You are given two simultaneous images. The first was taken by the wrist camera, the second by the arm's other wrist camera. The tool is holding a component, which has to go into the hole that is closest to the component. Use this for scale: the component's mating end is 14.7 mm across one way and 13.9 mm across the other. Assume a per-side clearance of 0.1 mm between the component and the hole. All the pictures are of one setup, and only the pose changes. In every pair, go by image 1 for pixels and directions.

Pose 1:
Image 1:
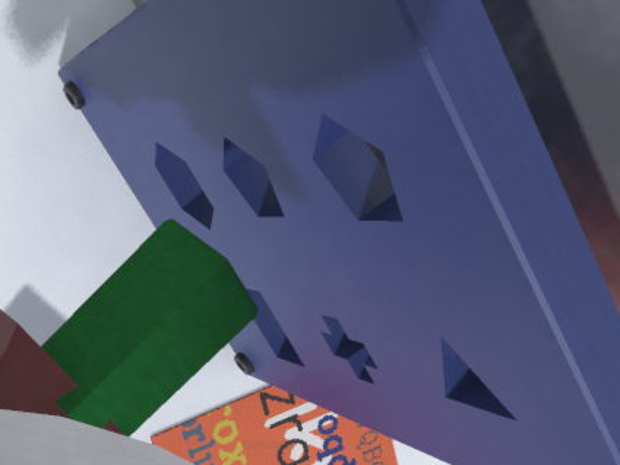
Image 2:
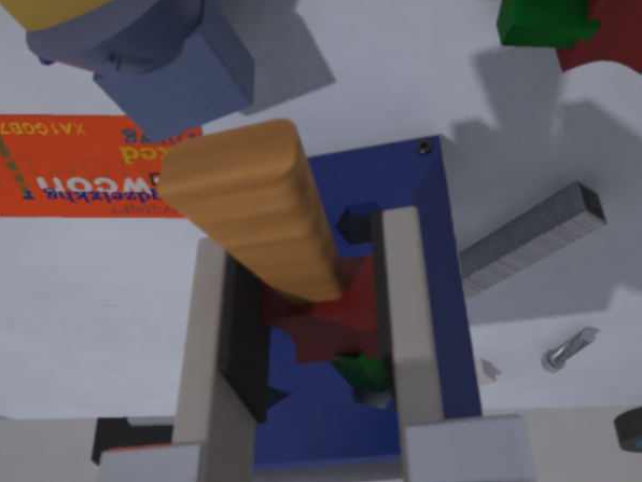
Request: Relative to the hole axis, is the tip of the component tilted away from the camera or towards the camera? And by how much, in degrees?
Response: 2 degrees towards
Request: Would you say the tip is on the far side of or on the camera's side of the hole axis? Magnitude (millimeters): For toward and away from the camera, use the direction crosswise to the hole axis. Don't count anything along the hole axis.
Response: 4.0 mm to the camera's side

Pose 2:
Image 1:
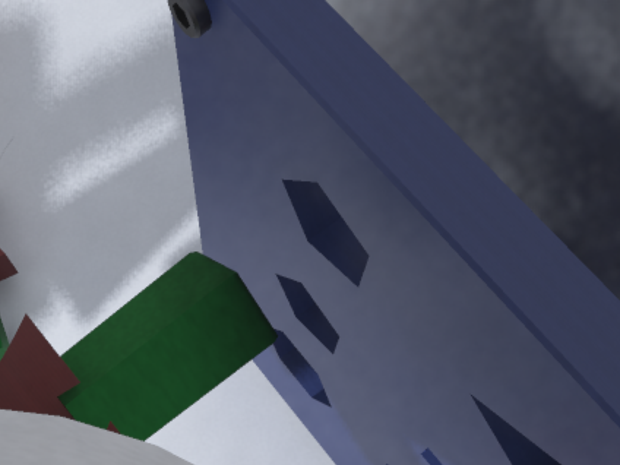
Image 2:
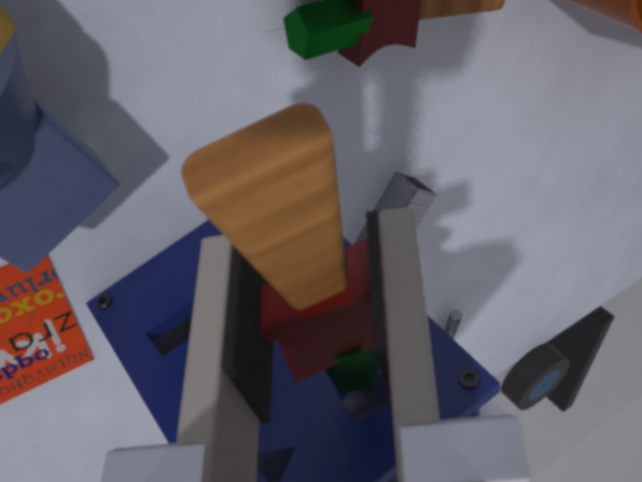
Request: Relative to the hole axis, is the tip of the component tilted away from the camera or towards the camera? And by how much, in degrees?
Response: 5 degrees away
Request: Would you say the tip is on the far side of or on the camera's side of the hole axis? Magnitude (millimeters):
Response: 1.6 mm to the far side
